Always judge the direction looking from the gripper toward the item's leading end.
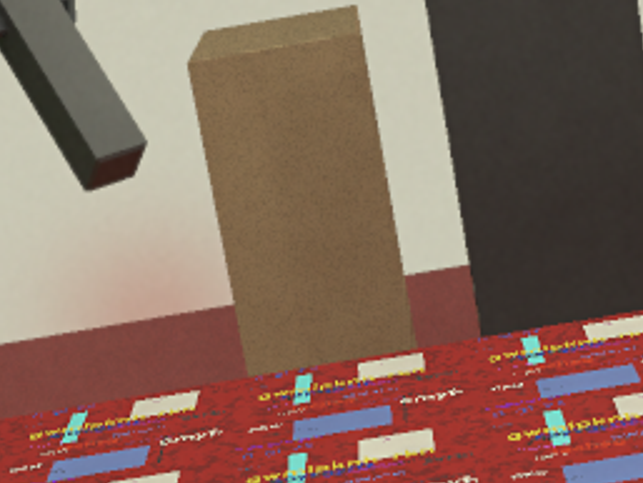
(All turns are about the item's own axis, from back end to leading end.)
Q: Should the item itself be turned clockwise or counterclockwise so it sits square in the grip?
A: counterclockwise

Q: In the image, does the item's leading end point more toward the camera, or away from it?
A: toward

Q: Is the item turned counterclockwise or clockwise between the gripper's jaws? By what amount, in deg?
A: clockwise, 12.8°
